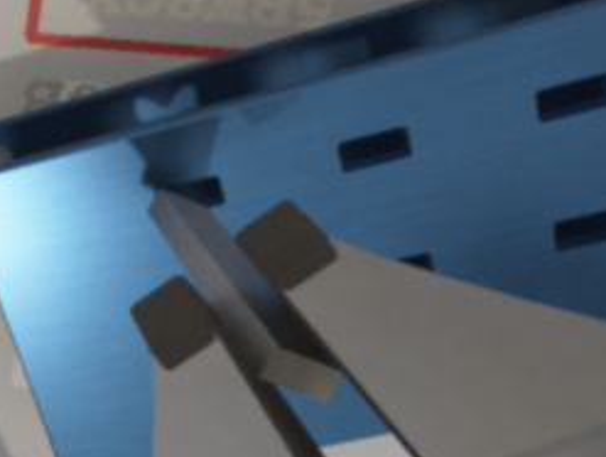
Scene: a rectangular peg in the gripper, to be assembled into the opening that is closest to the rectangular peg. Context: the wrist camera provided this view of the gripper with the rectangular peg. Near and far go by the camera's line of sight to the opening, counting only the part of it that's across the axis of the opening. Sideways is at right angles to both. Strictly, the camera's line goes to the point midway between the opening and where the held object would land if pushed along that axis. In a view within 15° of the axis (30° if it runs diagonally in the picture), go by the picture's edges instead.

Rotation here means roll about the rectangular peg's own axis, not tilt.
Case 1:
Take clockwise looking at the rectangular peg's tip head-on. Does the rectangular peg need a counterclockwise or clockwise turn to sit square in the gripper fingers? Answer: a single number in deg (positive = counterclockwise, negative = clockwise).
26
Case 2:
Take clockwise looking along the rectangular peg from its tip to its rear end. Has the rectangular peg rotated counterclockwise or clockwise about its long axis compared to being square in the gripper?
clockwise
